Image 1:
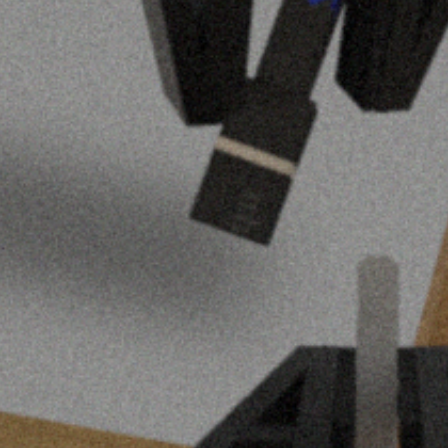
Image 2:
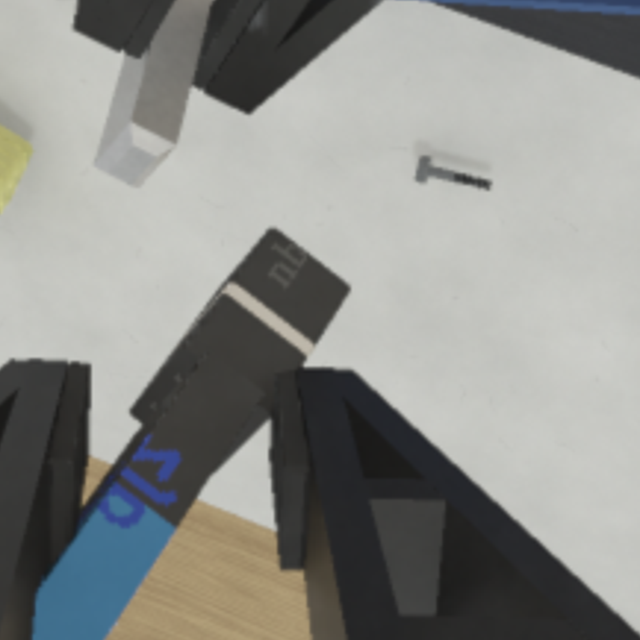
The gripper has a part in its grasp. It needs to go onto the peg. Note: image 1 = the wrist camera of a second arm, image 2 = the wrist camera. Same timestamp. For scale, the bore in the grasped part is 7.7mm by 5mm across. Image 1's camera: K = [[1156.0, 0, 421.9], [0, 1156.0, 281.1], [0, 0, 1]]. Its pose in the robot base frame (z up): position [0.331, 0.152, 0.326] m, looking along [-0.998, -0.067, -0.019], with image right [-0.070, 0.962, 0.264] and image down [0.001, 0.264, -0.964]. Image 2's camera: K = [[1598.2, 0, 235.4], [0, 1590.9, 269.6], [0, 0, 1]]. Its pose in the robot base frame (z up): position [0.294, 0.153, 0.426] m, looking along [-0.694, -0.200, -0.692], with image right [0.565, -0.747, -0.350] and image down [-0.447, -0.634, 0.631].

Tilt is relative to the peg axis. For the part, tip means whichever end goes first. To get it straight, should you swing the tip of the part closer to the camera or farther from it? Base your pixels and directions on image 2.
closer

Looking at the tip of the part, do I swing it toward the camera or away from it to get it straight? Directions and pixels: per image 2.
Toward

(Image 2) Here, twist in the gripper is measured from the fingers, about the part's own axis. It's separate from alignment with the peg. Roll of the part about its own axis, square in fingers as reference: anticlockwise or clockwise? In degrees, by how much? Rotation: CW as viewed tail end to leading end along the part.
clockwise, 26°

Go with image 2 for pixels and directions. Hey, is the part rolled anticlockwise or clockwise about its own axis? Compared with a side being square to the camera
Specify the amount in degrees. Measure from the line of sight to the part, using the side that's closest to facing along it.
clockwise, 5°

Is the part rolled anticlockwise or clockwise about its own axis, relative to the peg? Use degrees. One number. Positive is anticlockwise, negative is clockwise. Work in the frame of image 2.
5

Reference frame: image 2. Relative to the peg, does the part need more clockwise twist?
Yes.

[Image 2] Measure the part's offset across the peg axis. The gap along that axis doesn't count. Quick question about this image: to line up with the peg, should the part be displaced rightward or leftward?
It should be displaced leftward.

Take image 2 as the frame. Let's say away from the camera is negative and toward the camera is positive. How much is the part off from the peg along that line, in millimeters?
-10 mm

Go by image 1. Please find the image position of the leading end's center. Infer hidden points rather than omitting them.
(229, 233)

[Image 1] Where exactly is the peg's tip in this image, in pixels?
(379, 256)

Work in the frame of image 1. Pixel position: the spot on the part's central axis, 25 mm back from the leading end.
(300, 41)

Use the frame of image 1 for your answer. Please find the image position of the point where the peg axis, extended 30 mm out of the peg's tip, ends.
(382, 4)

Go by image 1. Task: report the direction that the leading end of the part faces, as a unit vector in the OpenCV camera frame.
[-0.34, 0.94, -0.01]

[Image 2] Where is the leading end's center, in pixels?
(283, 288)

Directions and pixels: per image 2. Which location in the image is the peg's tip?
(132, 165)

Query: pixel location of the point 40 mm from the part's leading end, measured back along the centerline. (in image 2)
(68, 602)

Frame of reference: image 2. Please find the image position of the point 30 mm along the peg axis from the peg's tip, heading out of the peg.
(58, 446)

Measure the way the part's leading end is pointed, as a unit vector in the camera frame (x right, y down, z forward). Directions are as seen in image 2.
[0.43, -0.59, 0.68]

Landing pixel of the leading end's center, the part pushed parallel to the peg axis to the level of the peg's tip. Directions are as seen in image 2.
(287, 267)

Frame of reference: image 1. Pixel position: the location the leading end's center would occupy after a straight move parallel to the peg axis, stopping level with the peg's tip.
(229, 254)
